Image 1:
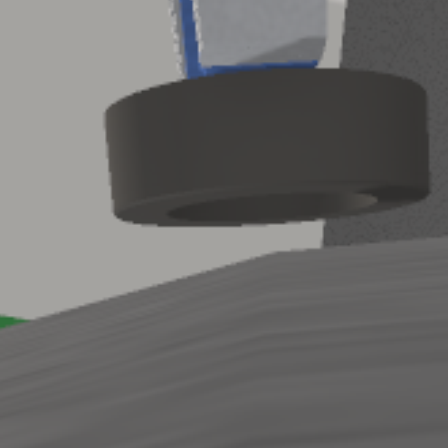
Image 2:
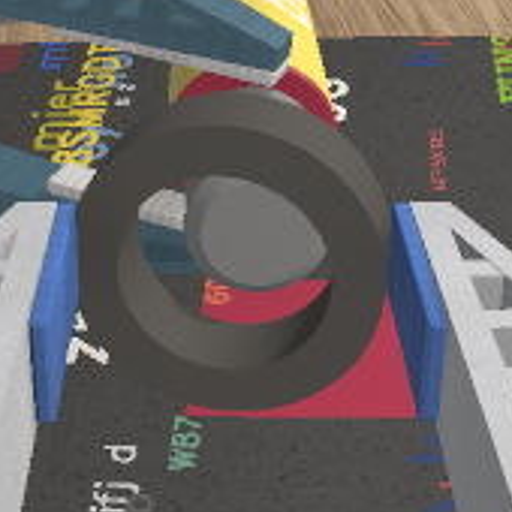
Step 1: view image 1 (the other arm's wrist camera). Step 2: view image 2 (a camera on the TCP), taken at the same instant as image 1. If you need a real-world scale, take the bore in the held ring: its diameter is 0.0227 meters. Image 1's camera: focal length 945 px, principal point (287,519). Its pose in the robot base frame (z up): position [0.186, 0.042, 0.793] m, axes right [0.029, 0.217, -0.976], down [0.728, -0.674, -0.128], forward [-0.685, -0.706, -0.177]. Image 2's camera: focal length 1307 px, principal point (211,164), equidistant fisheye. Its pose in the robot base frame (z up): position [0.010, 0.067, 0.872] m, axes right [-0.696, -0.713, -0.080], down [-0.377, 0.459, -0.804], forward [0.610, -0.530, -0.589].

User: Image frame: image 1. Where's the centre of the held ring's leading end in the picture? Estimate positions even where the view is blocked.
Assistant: (272,208)
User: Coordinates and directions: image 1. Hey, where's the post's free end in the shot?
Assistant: (317,295)
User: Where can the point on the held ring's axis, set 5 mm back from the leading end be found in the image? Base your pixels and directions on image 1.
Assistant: (268,159)
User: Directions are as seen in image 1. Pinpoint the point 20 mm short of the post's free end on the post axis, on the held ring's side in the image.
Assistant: (300,112)
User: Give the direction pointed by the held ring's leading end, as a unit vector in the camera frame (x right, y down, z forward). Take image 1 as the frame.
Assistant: [0.07, 0.98, 0.20]
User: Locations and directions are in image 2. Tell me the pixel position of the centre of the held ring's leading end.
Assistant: (238,234)
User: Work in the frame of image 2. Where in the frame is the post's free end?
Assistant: (258,234)
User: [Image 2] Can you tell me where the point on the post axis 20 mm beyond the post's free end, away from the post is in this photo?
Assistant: (265,319)
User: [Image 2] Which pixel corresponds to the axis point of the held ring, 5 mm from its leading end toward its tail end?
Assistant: (230,255)
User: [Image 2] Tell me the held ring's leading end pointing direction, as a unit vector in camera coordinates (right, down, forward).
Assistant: [0.18, -0.40, 0.90]
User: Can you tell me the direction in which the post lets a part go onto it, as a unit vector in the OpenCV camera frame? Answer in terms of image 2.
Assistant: [0.00, -0.39, 0.92]
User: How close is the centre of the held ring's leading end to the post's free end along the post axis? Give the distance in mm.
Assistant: 9.0 mm
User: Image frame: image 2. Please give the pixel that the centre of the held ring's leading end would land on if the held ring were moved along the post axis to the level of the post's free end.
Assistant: (237,200)
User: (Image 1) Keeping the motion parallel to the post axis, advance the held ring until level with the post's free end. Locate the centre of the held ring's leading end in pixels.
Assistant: (280,292)
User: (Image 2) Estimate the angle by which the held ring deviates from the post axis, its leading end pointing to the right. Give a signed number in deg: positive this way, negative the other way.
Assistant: +10
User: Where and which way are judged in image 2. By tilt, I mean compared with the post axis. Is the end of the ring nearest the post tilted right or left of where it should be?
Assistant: right
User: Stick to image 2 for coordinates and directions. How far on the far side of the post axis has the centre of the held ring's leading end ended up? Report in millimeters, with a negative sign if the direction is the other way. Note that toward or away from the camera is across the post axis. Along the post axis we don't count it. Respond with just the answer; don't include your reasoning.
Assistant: -4.6
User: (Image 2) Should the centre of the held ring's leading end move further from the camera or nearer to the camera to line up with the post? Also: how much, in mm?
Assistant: further, 4.6 mm
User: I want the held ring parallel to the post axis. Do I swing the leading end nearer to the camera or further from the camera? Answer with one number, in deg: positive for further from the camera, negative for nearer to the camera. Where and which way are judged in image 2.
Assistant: 0
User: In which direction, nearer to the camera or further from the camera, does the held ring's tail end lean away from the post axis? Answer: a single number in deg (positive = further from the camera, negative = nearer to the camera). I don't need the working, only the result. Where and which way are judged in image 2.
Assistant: 0
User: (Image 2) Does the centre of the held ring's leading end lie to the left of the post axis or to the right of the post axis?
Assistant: left
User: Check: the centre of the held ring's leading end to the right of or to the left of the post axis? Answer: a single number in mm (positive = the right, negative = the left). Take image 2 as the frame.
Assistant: -2.3
